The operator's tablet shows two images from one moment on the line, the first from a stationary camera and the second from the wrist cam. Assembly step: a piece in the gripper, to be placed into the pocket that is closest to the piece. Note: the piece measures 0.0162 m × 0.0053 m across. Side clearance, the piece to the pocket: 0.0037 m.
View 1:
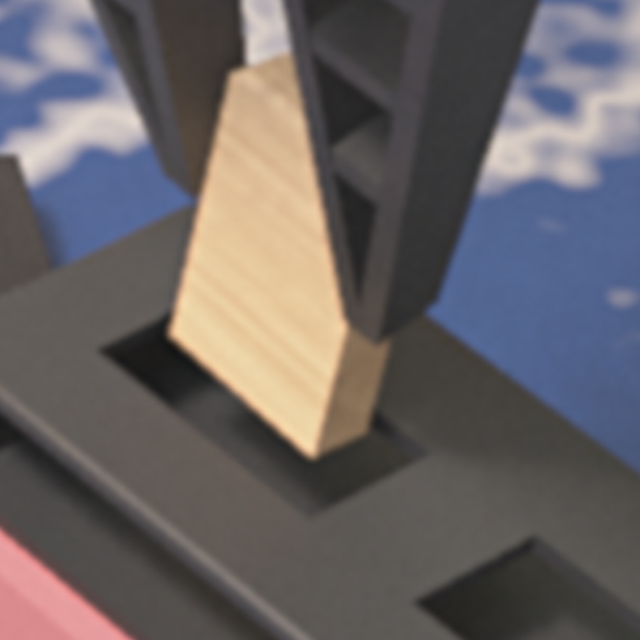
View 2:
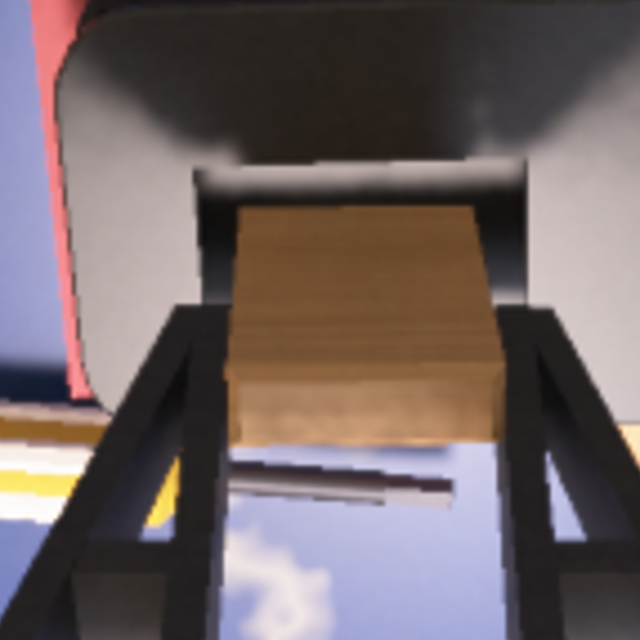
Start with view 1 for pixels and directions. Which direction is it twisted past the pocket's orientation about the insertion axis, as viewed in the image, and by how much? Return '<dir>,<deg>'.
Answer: clockwise,2.0
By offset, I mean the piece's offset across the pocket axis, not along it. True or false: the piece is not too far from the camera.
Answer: False
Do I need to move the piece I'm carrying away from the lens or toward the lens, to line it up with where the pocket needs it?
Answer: I need to move it toward the lens.
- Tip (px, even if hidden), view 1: x=265, y=390
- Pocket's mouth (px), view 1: x=261, y=401
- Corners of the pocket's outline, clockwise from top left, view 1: x=95, y=350, x=216, y=288, x=431, y=454, x=308, y=519
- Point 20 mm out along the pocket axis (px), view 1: x=298, y=202
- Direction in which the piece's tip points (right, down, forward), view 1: [-0.01, 0.72, 0.69]
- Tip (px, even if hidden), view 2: x=356, y=237
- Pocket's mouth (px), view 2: x=363, y=245
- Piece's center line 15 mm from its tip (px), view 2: x=361, y=324
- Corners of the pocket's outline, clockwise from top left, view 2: x=192, y=168, x=528, y=158, x=528, y=319, x=204, y=329
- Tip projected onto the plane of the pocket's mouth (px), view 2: x=356, y=235
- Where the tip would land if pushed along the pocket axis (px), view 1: x=264, y=394
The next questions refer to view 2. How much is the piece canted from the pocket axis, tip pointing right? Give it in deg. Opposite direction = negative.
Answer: -1.5
